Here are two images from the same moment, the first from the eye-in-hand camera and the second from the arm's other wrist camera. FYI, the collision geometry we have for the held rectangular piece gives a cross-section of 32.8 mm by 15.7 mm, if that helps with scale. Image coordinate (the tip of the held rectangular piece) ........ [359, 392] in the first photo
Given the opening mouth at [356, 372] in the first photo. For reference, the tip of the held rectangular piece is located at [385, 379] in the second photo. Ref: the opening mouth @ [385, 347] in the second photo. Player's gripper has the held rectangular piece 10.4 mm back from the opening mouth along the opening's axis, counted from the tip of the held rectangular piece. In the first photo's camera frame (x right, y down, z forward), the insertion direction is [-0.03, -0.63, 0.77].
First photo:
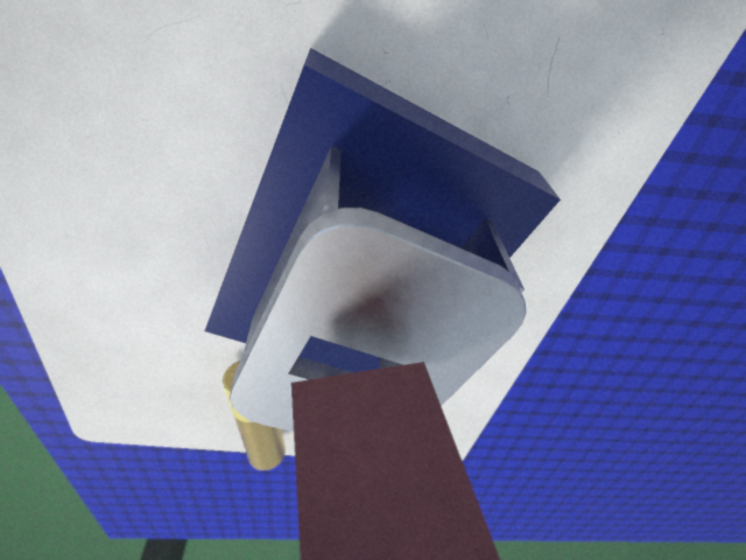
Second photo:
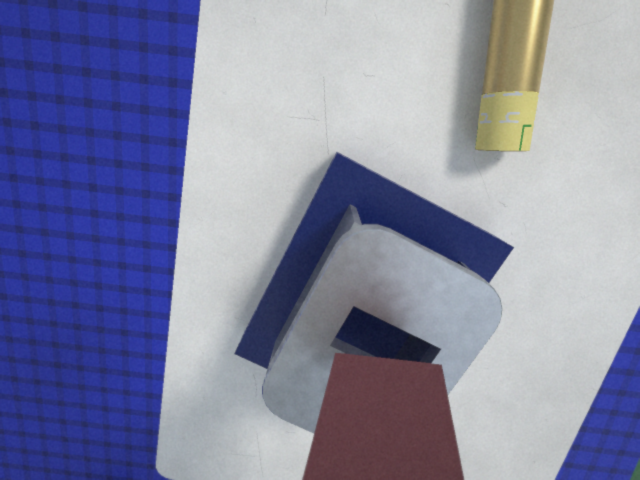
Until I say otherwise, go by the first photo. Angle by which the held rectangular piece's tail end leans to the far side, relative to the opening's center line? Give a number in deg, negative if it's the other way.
-2
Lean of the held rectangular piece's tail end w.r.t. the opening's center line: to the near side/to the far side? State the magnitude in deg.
near side, 2 degrees
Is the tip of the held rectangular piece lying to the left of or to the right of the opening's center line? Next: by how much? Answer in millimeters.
right, 1 mm
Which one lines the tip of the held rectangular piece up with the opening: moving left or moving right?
left
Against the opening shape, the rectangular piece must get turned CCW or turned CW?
CW
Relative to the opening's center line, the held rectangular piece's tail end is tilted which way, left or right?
right
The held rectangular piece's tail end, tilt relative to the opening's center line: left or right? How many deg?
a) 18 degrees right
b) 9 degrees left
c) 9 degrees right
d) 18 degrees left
c
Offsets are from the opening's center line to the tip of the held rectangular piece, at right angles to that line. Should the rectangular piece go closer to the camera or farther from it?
Farther
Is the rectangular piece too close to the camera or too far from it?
Too close
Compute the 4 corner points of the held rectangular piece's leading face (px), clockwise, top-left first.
[290, 382], [424, 361], [420, 400], [298, 421]
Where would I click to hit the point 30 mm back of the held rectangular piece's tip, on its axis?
[385, 513]
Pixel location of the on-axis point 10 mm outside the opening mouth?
[356, 403]
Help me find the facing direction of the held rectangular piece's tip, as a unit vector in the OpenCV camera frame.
[-0.19, -0.59, 0.78]
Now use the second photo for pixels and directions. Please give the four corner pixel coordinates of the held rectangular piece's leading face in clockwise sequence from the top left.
[335, 352], [441, 364], [437, 406], [334, 393]
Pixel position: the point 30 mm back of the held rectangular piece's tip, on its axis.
[383, 460]
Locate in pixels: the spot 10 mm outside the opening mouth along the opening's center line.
[389, 364]
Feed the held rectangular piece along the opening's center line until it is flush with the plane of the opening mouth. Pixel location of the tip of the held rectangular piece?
[381, 360]
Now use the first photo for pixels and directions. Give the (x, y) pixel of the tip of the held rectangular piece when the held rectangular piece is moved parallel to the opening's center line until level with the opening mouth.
[359, 360]
